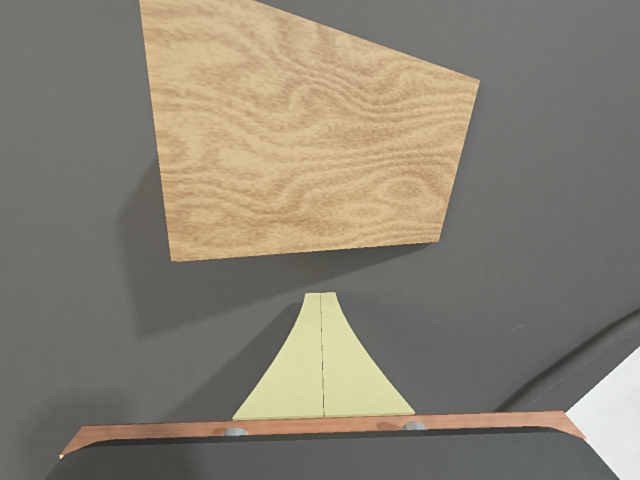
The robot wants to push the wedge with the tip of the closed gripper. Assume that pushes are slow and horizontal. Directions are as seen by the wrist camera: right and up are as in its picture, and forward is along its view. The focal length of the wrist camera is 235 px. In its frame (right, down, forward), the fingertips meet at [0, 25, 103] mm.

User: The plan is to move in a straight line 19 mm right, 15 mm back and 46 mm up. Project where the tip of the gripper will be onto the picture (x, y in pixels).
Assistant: [371, 184]

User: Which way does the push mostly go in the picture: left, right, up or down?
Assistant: up

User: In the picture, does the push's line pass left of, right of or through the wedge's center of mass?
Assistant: Right of it

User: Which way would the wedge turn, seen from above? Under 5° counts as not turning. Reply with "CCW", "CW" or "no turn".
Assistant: CCW
